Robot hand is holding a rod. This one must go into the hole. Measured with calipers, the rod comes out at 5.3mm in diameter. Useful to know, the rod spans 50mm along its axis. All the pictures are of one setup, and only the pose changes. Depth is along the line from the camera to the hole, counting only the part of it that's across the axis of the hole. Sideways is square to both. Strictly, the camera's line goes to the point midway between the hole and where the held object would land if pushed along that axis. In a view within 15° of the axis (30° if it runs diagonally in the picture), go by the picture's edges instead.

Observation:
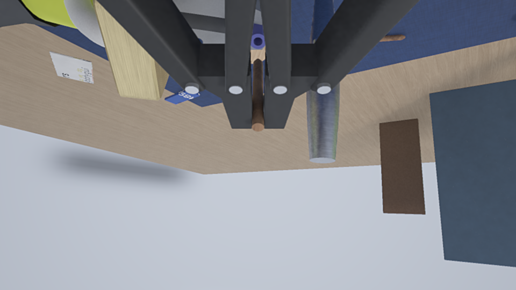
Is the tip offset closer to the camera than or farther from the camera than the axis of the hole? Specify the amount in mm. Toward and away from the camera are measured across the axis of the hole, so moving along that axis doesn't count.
0.0 mm

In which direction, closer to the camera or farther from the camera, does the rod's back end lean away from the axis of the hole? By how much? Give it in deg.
0°

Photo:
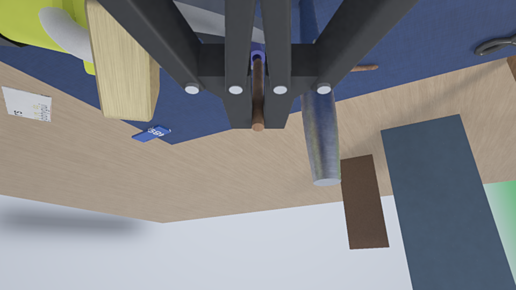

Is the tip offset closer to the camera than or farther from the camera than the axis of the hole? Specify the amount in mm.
closer, 1.4 mm

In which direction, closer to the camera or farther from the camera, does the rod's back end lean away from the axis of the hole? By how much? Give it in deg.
farther, 6°

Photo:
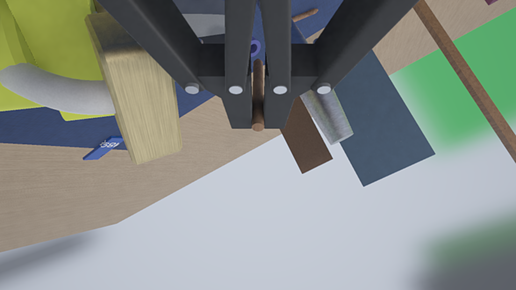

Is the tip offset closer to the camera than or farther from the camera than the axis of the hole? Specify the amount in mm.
farther, 3.4 mm

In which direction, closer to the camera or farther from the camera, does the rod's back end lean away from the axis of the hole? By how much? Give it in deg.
closer, 20°

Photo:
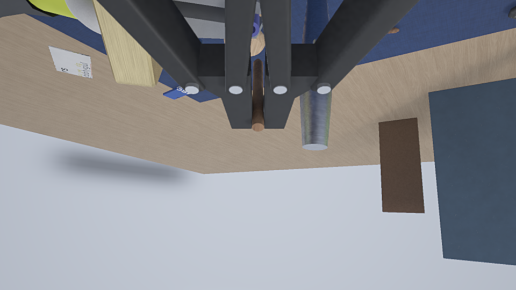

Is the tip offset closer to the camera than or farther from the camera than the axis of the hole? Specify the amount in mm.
farther, 2.3 mm

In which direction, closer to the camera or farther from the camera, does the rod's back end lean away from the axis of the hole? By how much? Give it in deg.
0°

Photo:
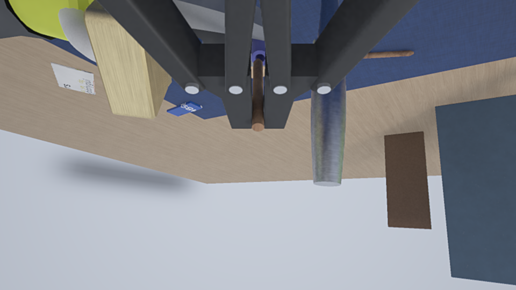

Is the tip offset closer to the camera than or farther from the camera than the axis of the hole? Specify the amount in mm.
closer, 0.8 mm

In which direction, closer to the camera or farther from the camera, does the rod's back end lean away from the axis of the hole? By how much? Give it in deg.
farther, 2°
